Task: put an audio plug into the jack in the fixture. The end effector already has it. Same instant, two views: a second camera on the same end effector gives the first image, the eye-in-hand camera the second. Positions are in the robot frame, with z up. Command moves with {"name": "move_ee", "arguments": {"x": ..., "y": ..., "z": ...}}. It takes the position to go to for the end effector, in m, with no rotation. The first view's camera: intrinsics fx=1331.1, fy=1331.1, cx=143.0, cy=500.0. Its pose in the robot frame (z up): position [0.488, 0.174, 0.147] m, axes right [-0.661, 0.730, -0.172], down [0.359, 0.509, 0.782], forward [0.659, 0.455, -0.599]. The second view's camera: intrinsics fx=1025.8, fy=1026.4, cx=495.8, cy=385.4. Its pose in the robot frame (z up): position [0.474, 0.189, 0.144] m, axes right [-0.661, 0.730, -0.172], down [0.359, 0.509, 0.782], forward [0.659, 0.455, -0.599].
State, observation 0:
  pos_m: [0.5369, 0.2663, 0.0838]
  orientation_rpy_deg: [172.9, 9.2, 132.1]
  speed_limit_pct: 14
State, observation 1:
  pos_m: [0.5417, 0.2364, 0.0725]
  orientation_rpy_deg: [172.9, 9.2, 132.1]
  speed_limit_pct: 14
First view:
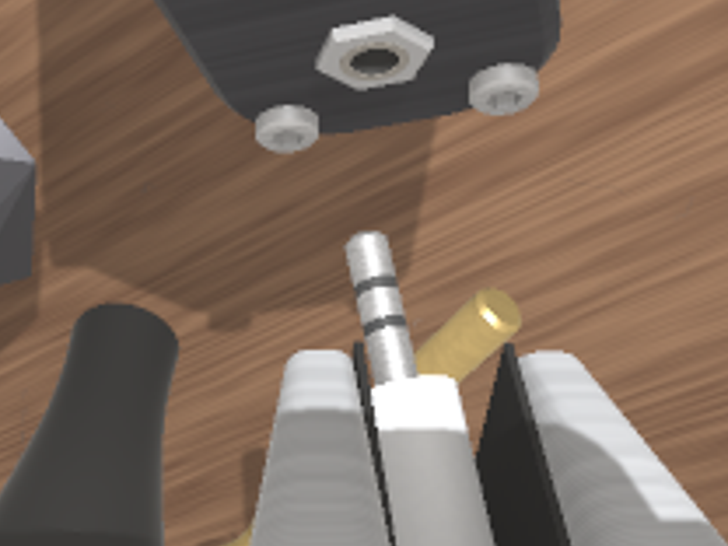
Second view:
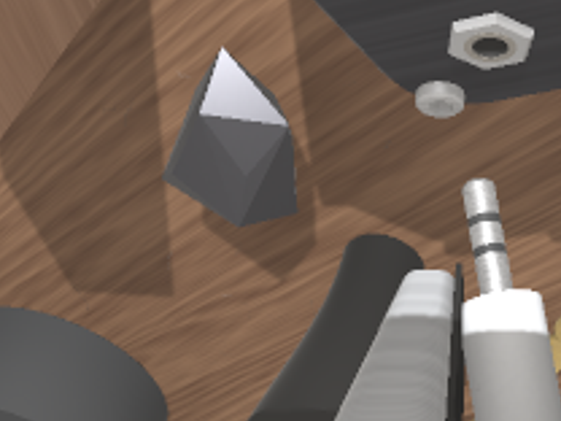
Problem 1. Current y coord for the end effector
0.2364 m

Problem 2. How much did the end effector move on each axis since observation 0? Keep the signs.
[0.0048, -0.0299, -0.0113]

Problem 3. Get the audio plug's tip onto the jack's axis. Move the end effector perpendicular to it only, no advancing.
{"name": "move_ee", "arguments": {"x": 0.5405, "y": 0.2369, "z": 0.0725}}

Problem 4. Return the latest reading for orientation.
[172.9, 9.2, 132.1]
